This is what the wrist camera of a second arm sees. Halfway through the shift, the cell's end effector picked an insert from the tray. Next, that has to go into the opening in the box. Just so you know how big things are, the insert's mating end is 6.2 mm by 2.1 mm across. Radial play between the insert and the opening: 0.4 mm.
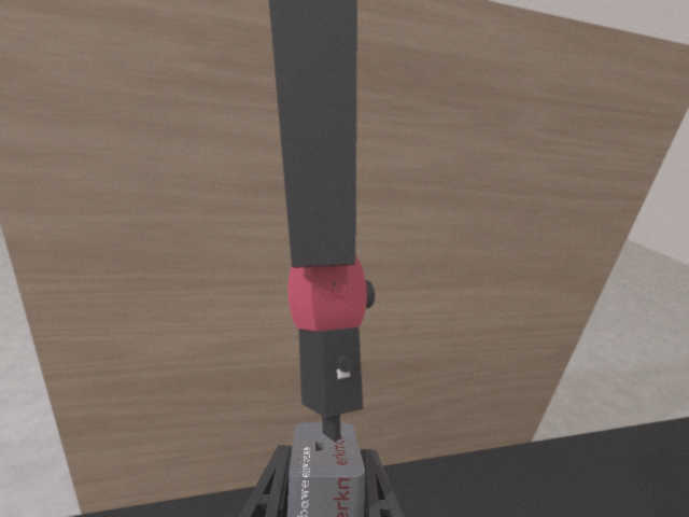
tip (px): x=332, y=436
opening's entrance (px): x=319, y=446
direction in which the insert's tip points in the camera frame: [0.05, 1.00, -0.08]
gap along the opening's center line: 19.8 mm

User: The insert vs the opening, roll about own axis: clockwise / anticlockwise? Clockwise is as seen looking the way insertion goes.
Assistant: anticlockwise

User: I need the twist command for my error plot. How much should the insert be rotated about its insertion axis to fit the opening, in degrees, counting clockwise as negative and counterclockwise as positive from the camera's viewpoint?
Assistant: -25.0°

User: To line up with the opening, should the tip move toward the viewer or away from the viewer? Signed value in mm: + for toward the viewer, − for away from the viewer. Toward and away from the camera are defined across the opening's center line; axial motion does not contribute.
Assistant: -40.9

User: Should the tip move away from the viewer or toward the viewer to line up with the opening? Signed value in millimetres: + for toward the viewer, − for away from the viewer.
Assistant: -40.9
